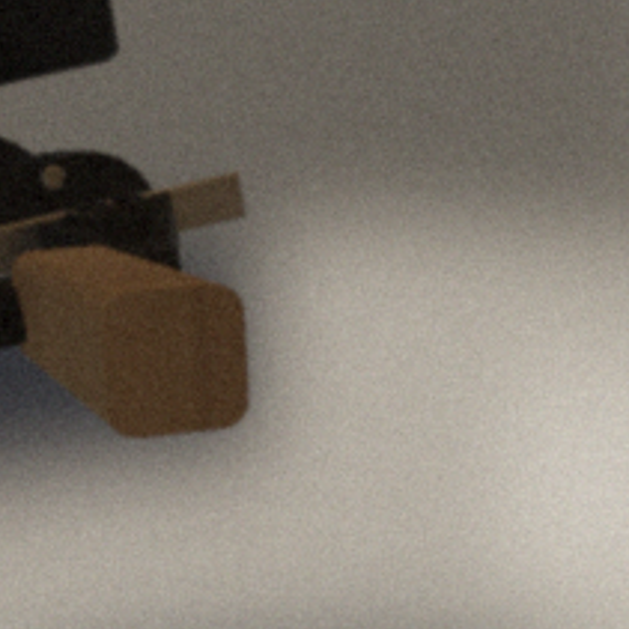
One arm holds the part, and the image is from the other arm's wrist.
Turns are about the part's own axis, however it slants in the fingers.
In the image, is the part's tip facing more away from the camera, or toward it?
toward

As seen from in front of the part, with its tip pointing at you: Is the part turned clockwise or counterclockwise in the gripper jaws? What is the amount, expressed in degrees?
clockwise, 9 degrees

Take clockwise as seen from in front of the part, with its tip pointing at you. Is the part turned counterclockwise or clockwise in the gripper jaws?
clockwise

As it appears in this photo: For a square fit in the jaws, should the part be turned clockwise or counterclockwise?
counterclockwise

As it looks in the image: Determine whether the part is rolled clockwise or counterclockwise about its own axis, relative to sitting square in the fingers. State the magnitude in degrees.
clockwise, 9 degrees
